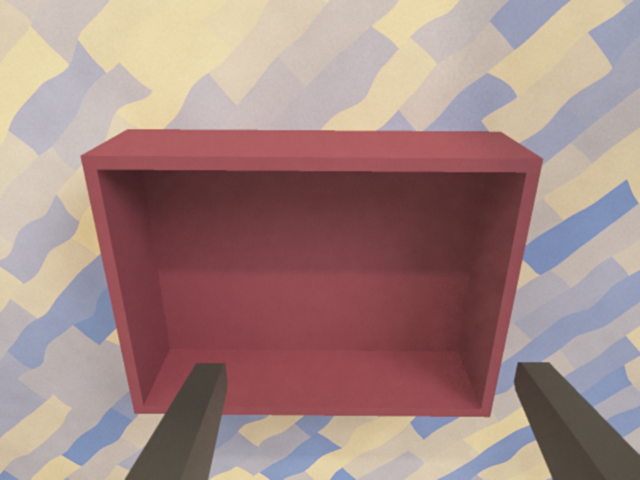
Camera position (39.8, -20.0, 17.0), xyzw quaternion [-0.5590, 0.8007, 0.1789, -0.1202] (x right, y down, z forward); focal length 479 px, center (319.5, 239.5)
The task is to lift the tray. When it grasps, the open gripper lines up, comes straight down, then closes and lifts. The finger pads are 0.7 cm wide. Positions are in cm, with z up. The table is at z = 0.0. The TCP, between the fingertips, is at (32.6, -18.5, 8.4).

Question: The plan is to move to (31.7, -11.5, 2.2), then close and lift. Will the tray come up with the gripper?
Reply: Yes.

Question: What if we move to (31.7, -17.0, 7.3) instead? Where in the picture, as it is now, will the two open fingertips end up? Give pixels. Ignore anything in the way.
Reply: (196, 385) and (447, 385)

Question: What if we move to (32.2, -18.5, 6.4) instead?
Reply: (249, 334) and (491, 333)

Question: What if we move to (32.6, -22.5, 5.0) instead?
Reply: (378, 251) and (613, 250)

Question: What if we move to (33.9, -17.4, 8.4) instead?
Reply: (155, 342) and (451, 340)

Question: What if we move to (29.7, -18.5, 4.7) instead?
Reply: (287, 362) and (490, 362)

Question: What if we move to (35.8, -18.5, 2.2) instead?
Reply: (220, 167) and (425, 165)
